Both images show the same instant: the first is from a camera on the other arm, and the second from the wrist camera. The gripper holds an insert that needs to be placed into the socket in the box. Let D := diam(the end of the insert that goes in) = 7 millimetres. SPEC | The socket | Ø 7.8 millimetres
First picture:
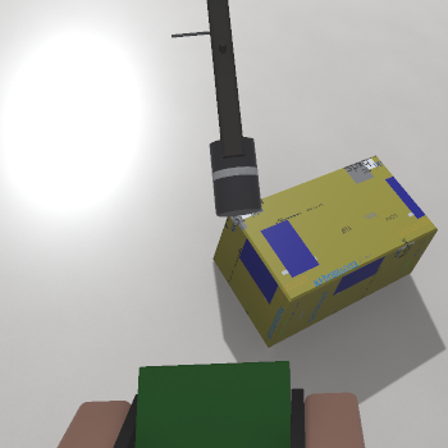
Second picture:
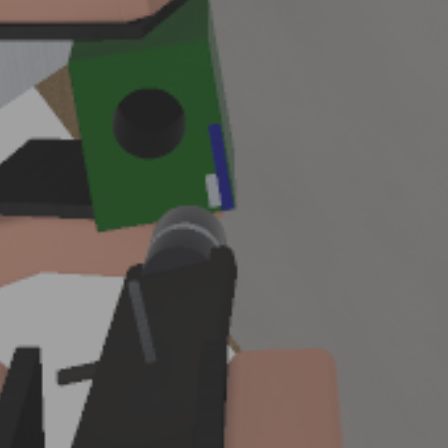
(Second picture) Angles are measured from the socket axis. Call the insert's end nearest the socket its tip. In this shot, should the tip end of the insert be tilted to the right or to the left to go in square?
It should be tilted to the left.
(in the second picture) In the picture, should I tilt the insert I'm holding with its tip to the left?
Yes
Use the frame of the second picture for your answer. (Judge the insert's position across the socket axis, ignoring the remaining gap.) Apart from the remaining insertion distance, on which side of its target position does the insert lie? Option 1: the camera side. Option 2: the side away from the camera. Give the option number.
2
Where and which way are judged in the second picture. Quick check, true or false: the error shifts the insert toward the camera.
False
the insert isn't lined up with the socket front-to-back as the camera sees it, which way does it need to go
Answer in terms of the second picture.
forward, toward the camera
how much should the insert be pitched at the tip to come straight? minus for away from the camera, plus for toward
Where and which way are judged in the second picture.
+5°
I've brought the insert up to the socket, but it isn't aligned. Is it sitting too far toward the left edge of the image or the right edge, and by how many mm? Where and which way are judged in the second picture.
The right edge, 5 mm
